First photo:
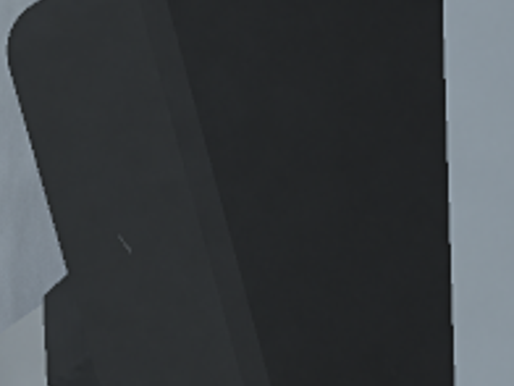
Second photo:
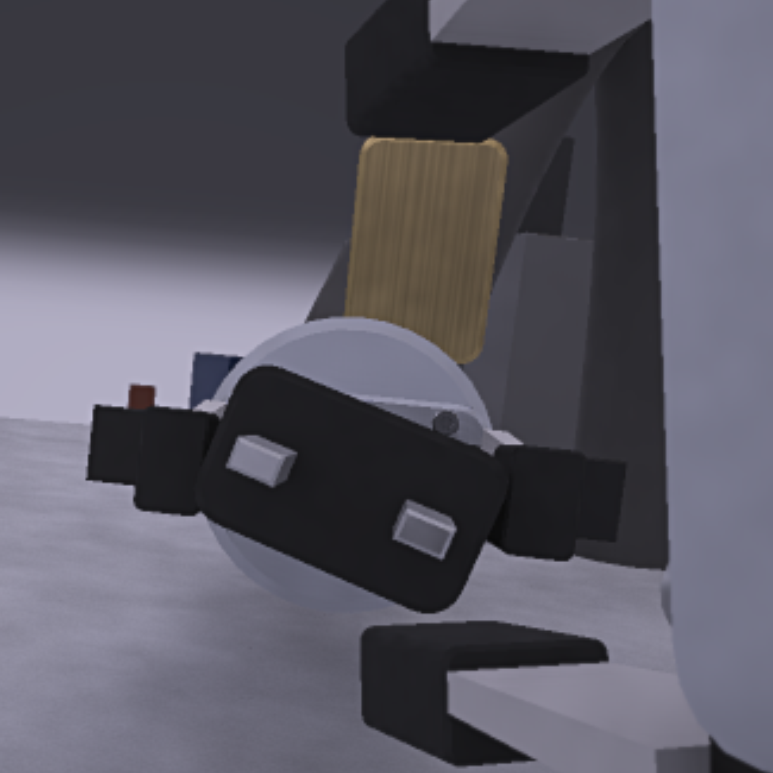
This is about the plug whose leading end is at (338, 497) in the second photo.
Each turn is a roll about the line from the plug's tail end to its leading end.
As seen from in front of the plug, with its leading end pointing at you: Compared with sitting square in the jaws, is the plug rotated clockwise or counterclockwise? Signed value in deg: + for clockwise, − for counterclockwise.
16
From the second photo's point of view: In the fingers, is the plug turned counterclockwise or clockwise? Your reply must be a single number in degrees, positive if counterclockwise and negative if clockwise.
-16
